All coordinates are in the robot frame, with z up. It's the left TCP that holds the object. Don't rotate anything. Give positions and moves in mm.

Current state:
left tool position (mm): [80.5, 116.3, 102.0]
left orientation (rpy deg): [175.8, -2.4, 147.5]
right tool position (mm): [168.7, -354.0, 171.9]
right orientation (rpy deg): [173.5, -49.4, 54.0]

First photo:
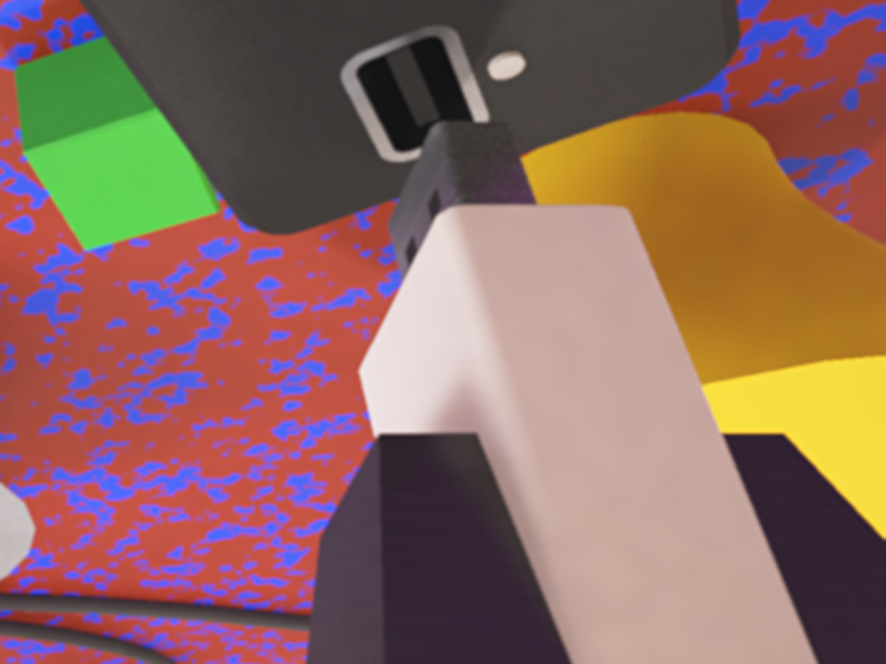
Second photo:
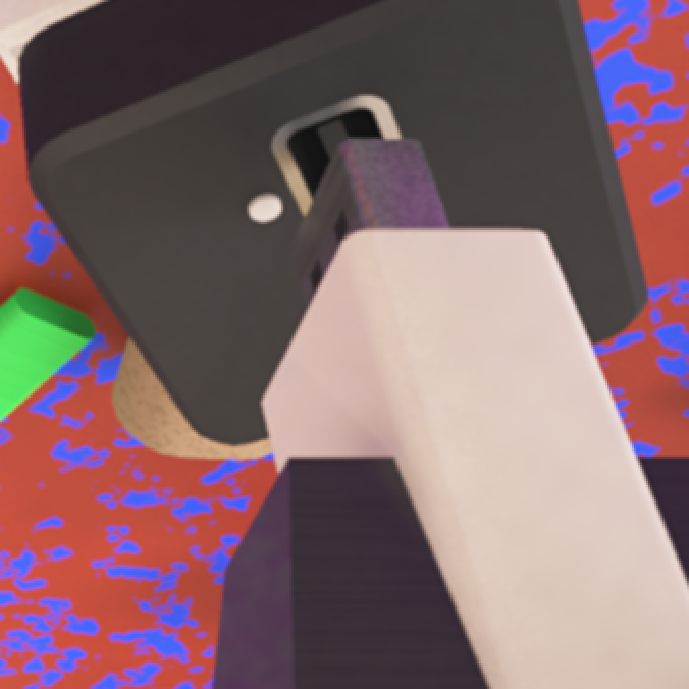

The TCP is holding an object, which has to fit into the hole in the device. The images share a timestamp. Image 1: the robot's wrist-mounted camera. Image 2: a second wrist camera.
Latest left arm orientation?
[175.8, -2.4, 147.5]

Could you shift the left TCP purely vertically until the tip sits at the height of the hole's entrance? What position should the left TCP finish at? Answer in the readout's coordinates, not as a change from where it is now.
[80.5, 116.3, 97.5]

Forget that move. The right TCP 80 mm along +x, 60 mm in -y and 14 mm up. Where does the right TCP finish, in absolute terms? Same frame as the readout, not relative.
[248.7, -414.0, 185.9]
